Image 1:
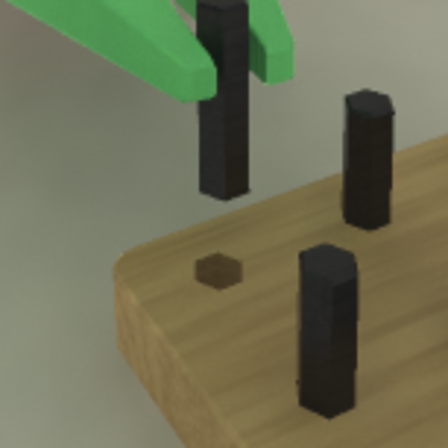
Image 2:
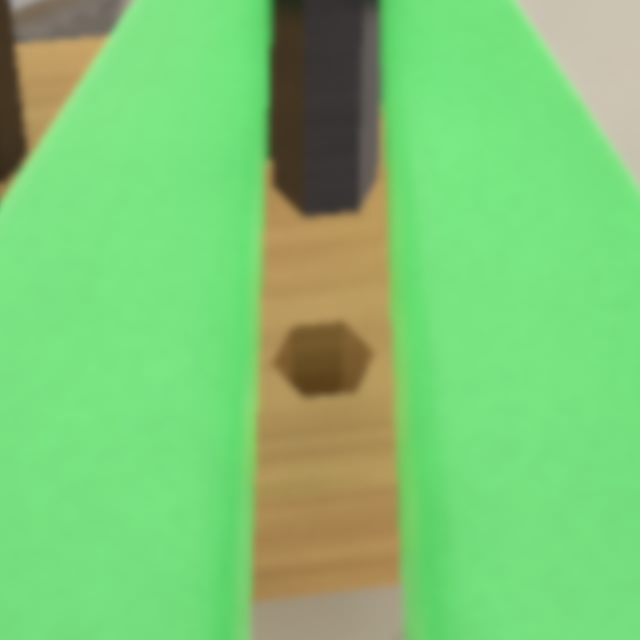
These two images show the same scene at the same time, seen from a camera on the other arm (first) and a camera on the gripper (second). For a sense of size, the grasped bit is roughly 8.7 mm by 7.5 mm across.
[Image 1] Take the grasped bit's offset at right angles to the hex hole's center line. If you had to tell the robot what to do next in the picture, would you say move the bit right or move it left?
I'd say move it left.
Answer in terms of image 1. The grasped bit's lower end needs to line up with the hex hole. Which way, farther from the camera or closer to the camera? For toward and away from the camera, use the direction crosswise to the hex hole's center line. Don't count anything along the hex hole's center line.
Farther
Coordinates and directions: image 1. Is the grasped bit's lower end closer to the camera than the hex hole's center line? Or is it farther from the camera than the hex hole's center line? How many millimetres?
2.4 mm closer
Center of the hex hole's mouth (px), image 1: x=218, y=271
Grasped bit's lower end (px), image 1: x=224, y=186
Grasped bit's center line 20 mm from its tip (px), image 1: x=222, y=70
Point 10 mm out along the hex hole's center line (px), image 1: x=218, y=217
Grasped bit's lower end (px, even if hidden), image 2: x=325, y=186
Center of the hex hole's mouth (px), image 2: x=323, y=358
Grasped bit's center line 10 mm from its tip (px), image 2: x=326, y=92
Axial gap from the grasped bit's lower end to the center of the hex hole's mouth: 17.4 mm
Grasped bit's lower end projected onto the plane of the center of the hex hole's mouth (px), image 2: x=324, y=334
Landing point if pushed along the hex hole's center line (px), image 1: x=224, y=281
